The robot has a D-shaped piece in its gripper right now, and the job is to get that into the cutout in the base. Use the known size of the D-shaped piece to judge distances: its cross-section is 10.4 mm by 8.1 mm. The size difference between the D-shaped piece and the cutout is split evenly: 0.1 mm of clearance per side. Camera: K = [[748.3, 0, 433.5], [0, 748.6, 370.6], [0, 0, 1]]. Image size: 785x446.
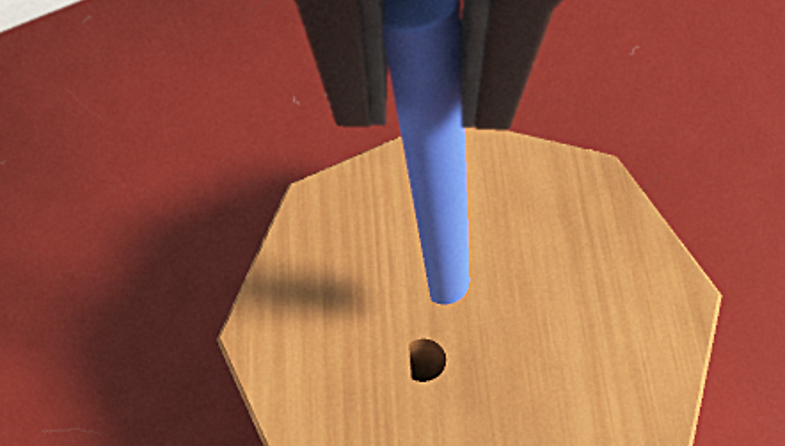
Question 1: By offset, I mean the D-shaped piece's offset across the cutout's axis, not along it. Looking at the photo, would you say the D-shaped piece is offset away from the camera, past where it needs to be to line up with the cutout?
Yes

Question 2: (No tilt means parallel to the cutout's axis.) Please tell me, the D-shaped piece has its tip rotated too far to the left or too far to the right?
Too far to the right.

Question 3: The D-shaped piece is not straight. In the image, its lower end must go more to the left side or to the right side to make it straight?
left

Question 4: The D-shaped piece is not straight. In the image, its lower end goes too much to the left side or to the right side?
right

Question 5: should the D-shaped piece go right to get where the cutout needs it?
no

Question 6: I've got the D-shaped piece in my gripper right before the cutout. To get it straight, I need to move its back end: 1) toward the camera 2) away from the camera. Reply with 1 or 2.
2

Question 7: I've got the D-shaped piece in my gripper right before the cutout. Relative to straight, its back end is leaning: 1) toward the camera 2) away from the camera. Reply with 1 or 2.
1

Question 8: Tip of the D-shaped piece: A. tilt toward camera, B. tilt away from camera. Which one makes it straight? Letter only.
A

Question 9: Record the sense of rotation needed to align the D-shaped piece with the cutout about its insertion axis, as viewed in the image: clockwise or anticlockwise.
anticlockwise
